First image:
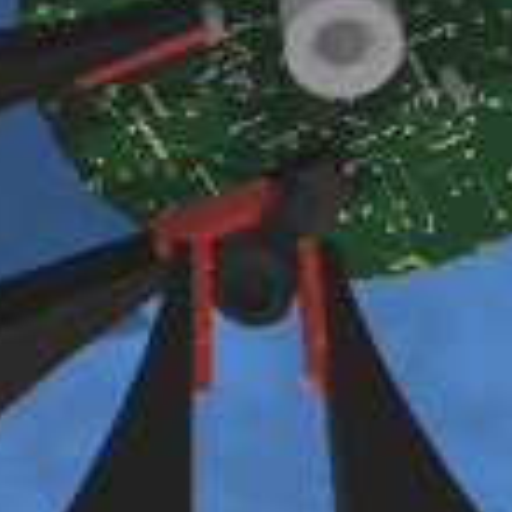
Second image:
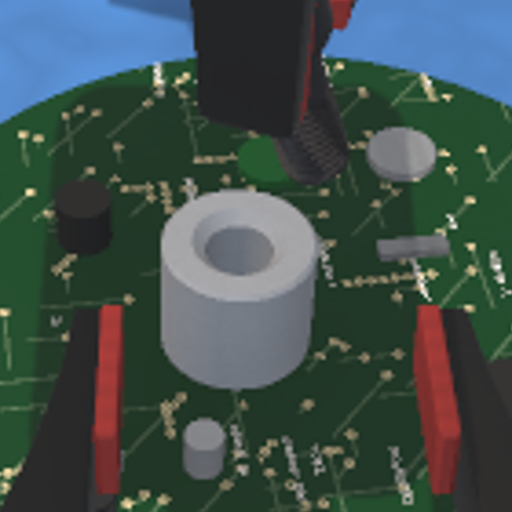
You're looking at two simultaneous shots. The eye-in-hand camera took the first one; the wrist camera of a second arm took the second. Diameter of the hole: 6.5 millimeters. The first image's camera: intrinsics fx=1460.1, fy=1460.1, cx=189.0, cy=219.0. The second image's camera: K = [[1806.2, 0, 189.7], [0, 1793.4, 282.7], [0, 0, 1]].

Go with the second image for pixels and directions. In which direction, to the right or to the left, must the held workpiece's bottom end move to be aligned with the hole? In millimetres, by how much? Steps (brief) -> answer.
Tip at (315, 157), hole at (239, 241)
Gap along the axis ≈ 19.6 mm
Pushed straight in, it lands at (301, 314)
Its miss has a component of 66.7 px to the right
Scale that way ≈ 10.8 px/mm
Offset = 66.7 / 10.8 = 6.2 mm
Final answer: Left, 6.2 mm
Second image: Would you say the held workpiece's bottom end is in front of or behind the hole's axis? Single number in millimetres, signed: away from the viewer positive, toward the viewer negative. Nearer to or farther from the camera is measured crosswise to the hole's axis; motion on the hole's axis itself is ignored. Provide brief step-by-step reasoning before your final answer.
The second image: tip at (315, 157), hole at (239, 241)
The first image: tip at (295, 197), hole at (344, 49)
Let g be the gap along the axis, d the offset away from the second image's camera, and s the offset to the right in the second image
s ≈ 6.2 mm
In the second image it looks 7.3 mm out along the axis: 0.7 g + 0.71 d - 0.02 s = 7.3
In the first image it looks -8.4 mm across the axis (right is positive): 1.0 d + 0.06 s = -8.4
Solving: g = 19.5 mm, d = -8.8 mm
Final answer: -8.8
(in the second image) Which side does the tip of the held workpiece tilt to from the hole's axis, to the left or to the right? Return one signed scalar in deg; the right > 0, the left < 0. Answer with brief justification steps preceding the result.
Tip at (315, 157)
10 mm back along its center line: (292, 86)
If it were straight, that would be at (324, 64)
The difference has a component of 30.8 px to the left
At about 12.72 px/mm, that's 30.8 / 12.72 = 2.4 mm
Its tail end leans asin(2.4 / 10) = 14° that way, so its tip points to the right
Final answer: 14
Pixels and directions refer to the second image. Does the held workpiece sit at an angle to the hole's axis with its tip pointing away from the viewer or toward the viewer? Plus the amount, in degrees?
Away, 13 degrees
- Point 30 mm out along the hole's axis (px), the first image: (367, 195)
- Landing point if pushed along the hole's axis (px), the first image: (286, 105)
